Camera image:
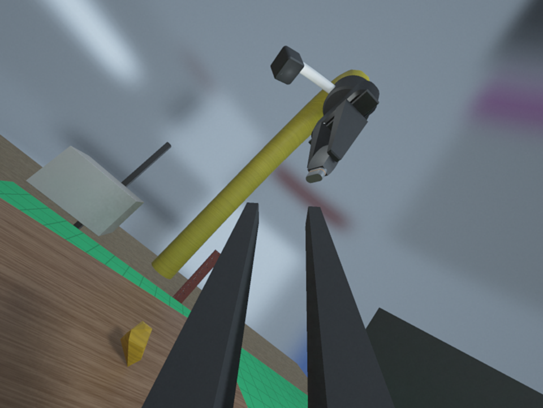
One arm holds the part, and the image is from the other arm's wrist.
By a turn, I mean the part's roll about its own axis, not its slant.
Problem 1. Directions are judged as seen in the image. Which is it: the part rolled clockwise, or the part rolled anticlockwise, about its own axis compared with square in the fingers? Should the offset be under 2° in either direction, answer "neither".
Clockwise
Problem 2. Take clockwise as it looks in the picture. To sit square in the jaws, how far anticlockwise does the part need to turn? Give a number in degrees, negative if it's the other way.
18.8
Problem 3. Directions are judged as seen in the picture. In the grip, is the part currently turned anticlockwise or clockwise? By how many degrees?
Clockwise, 18.8°
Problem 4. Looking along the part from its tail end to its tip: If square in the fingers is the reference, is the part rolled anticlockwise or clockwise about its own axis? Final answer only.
Anticlockwise
